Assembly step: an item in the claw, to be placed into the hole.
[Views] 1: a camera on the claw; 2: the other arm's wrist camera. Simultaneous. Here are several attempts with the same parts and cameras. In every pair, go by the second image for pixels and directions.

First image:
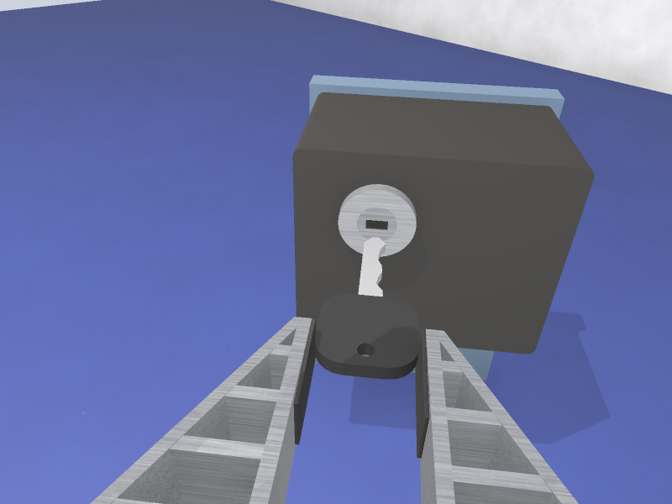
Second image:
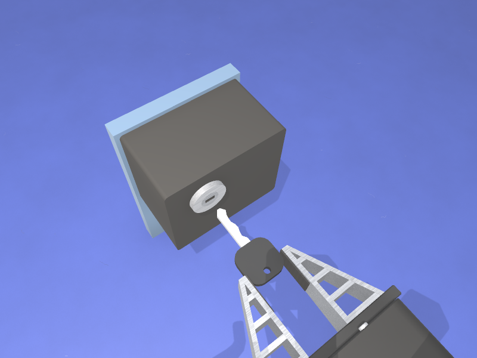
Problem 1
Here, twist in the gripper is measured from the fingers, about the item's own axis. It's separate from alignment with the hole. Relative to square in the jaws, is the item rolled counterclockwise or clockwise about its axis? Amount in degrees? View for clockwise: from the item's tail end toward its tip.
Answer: 0 degrees
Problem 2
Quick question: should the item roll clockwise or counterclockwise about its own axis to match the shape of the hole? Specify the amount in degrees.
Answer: 0 degrees
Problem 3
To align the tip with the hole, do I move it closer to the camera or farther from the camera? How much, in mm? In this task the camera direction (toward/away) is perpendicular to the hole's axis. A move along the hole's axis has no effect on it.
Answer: 0 mm
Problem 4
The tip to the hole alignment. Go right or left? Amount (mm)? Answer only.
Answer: 0 mm
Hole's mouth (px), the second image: (209, 199)
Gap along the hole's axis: 9 mm

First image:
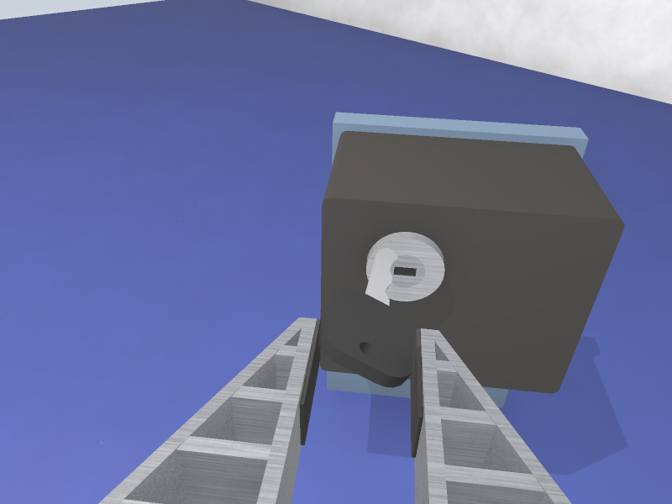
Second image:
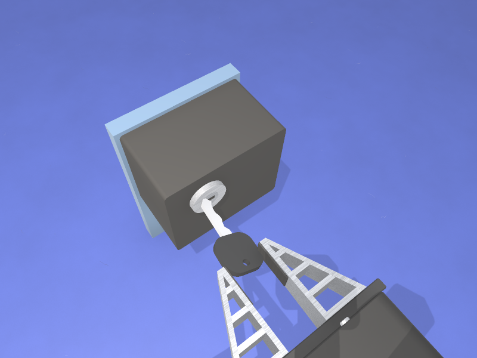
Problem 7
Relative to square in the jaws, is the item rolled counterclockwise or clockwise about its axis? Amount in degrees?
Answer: Clockwise, 23 degrees
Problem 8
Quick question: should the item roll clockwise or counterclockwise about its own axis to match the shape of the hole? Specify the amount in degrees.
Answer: Counterclockwise, 23 degrees
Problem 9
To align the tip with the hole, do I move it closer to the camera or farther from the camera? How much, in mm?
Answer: Farther, 9 mm
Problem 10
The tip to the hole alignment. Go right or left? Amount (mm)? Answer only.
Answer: Right, 3 mm
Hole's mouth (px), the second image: (209, 199)
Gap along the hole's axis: 2 mm

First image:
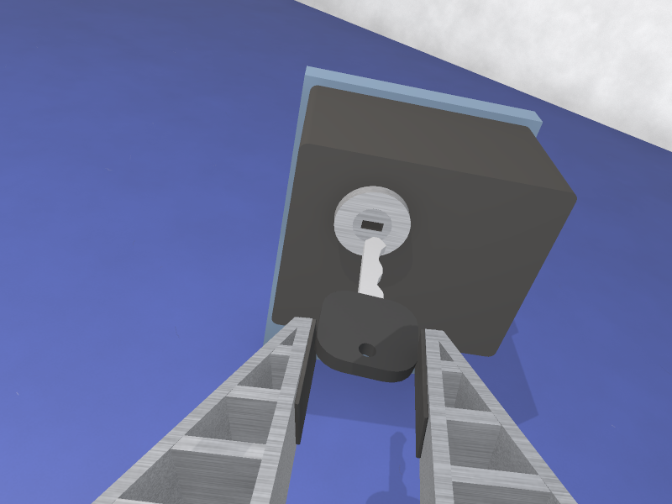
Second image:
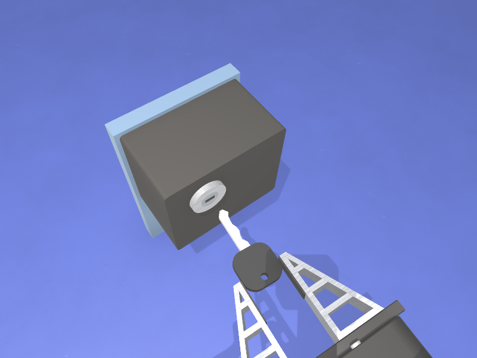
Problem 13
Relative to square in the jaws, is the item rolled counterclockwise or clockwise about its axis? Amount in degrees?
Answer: Clockwise, 10 degrees
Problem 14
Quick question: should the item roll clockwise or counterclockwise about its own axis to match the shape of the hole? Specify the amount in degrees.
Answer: Counterclockwise, 1 degree
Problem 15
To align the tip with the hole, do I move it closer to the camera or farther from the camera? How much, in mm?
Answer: Farther, 2 mm
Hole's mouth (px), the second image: (209, 199)
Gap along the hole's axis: 11 mm
